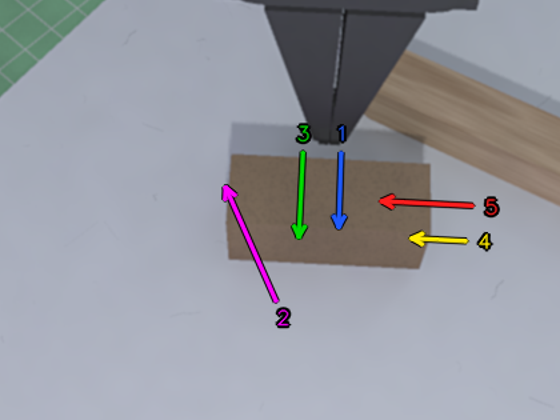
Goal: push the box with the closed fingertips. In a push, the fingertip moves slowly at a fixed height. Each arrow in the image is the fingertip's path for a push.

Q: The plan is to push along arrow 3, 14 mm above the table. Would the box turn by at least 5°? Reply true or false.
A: true
